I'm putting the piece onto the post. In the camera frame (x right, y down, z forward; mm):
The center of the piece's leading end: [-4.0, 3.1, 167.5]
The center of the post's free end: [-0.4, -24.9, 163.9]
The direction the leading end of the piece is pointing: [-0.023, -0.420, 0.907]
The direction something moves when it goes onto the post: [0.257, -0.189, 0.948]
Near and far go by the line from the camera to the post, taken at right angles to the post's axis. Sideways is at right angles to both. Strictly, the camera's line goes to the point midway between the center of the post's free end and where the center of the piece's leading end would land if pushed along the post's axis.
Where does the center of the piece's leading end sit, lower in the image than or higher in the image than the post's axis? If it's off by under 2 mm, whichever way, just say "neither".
lower
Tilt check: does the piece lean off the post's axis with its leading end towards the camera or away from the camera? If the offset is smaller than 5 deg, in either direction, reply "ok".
away
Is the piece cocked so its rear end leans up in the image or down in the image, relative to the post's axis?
down
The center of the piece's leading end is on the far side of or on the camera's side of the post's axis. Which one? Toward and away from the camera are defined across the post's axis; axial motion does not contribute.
far side
